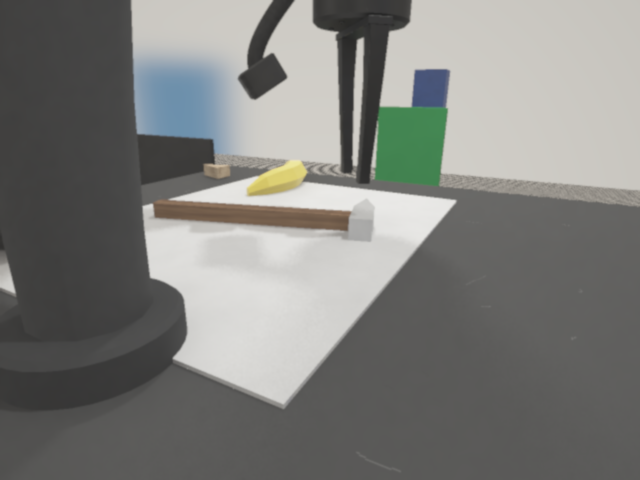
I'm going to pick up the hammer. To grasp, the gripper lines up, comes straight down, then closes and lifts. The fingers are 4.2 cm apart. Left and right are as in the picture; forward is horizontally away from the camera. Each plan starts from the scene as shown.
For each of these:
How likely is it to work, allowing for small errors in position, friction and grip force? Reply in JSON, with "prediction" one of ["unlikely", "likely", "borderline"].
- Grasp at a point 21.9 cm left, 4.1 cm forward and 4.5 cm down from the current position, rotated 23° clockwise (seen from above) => {"prediction": "unlikely"}
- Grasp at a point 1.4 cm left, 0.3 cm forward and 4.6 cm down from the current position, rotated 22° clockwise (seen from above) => {"prediction": "likely"}
